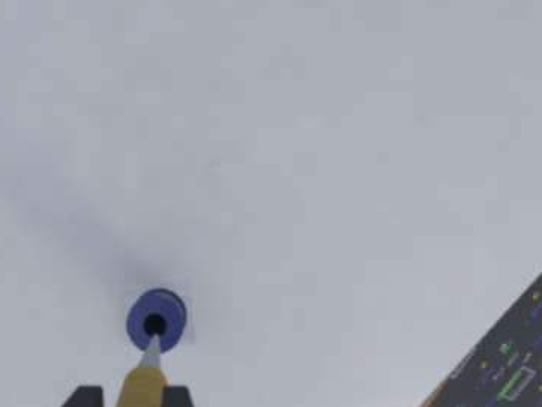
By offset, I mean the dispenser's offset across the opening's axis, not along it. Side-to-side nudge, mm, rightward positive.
-2 mm
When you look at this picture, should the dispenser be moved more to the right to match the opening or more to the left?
left
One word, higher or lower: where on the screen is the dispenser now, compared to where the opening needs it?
lower
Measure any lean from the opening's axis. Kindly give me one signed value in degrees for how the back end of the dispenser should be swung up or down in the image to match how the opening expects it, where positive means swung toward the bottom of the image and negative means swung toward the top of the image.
-8°
